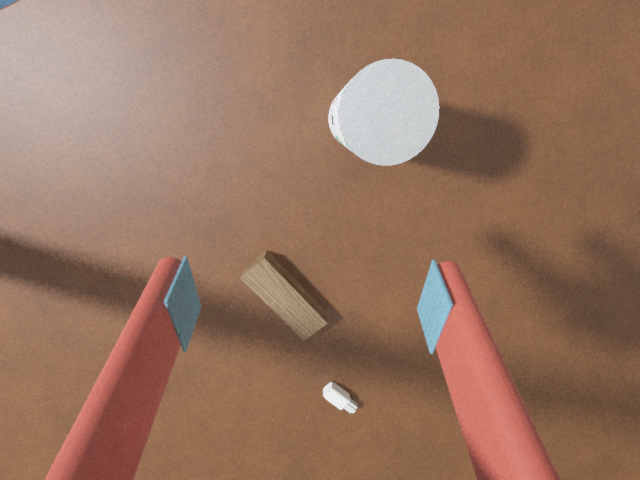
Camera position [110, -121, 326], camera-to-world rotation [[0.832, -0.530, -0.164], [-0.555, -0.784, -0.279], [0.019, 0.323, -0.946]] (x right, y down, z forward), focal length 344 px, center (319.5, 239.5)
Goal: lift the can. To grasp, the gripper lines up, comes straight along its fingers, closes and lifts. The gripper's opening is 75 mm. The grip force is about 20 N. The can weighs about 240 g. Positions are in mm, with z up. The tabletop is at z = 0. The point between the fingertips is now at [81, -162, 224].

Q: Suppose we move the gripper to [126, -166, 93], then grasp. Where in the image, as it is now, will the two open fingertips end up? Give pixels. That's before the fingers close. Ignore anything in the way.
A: [313, 166] and [424, 169]

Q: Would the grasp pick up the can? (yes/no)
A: no

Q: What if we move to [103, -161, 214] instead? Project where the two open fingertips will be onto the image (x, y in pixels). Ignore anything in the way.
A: [251, 236] and [468, 239]

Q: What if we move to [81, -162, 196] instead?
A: [217, 251] and [402, 254]

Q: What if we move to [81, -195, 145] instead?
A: [278, 265] and [408, 266]

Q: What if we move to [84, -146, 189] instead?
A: [200, 211] and [383, 214]
